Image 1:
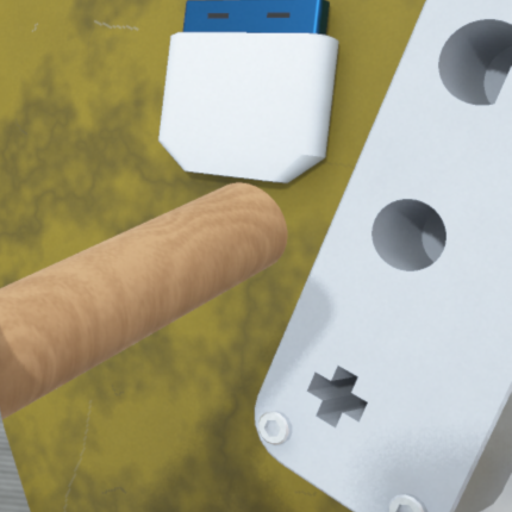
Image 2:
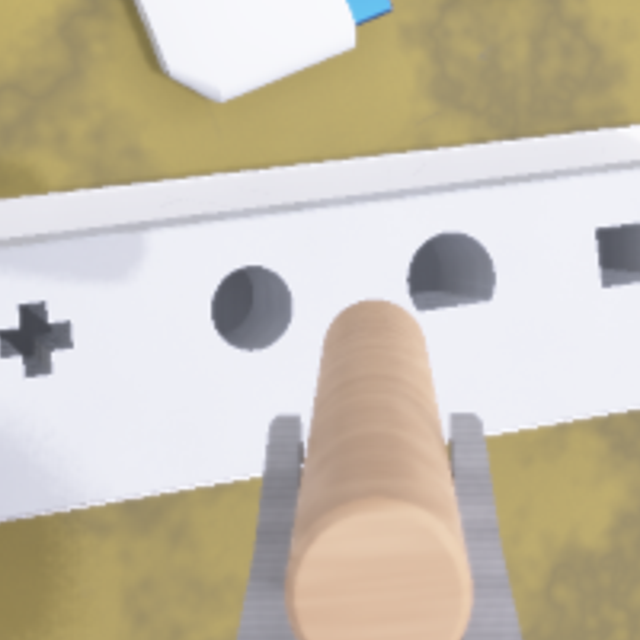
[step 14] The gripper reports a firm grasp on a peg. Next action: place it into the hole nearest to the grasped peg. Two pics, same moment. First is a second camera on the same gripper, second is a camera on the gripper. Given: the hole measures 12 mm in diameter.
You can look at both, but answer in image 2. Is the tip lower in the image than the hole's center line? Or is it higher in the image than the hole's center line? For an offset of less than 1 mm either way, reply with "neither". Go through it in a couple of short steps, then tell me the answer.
Tip at (374, 350), hole at (252, 308)
Gap along the axis ≈ 54.3 mm
Pushed straight in, it lands at (252, 310)
Its miss has a component of 1.8 px toward the bottom of the picture
Scale that way ≈ 7.21 px/mm
Offset = 1.8 / 7.21 = 0.2 mm
So: neither
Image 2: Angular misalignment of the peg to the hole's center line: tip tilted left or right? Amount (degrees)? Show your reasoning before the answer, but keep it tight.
Tip at (374, 350)
50 mm back along its center line: (376, 474)
If it were straight, that would be at (575, 417)
The difference has a component of 187.0 px left
At about 11.92 px/mm, that's 187.0 / 11.92 = 15.7 mm
Its back end leans asin(15.7 / 50) = 18° that way, so its tip points right
So: 18 degrees right
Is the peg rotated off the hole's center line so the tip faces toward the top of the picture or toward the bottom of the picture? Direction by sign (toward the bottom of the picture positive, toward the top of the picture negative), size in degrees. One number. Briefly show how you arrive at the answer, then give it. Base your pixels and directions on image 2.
Tip at (374, 350)
50 mm back along its center line: (376, 474)
If it were straight, that would be at (575, 417)
The difference has a component of 51.8 px toward the bottom of the picture
At about 13.12 px/mm, that's 51.8 / 13.12 = 3.9 mm
Its back end leans asin(3.9 / 50) = 4° that way, so its tip points toward the top of the picture
So: -4
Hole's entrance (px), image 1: (408, 234)
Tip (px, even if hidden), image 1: (249, 224)
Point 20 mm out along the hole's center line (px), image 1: (358, 231)
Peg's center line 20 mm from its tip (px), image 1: (154, 273)
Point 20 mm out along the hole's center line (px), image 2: (290, 320)
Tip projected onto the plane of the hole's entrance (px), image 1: (409, 235)
